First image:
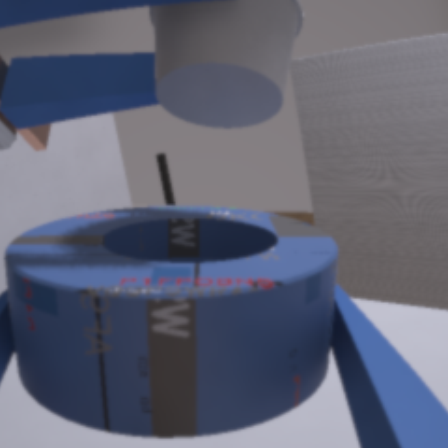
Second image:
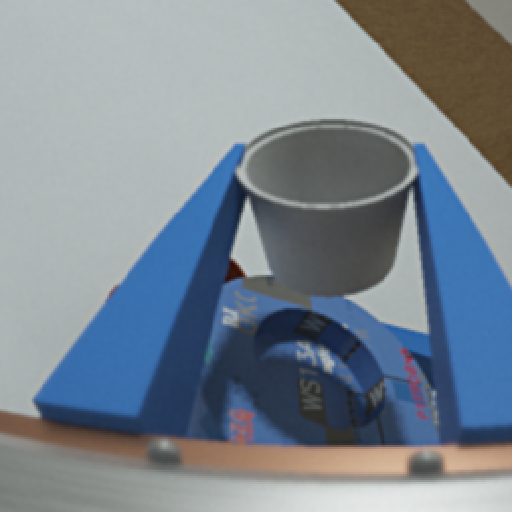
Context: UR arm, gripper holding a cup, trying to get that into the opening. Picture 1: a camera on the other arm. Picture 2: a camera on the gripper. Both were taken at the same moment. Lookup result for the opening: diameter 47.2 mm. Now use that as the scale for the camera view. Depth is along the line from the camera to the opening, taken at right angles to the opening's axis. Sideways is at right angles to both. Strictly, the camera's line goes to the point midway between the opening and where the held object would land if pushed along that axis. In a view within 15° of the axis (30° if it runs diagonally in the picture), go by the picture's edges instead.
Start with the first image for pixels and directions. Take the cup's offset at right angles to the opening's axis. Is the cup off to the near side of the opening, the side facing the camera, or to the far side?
far

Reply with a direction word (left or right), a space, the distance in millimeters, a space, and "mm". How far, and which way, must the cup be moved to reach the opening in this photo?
left 8.2 mm

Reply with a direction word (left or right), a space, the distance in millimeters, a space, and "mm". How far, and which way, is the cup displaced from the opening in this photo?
right 8.2 mm

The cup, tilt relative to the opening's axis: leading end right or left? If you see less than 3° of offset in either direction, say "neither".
Left

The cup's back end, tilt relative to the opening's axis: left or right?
Right

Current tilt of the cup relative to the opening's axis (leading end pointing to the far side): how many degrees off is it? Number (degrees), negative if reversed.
-31.4

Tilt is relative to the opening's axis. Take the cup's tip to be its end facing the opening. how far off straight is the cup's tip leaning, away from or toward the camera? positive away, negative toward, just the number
-31.4°
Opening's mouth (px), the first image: [189, 237]
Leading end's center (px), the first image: [219, 98]
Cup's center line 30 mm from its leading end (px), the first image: [225, 17]
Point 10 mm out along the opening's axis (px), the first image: [189, 200]
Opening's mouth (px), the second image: [322, 365]
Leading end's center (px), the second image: [331, 254]
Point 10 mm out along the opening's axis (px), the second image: [338, 347]
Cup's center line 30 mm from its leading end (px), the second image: [328, 160]
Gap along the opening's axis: 36.3 mm
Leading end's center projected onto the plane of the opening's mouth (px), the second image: [272, 332]
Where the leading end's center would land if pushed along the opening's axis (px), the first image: [218, 223]

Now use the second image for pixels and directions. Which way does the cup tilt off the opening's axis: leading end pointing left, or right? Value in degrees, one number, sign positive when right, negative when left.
28.7

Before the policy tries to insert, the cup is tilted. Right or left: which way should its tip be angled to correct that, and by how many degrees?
Left, 28.7 degrees
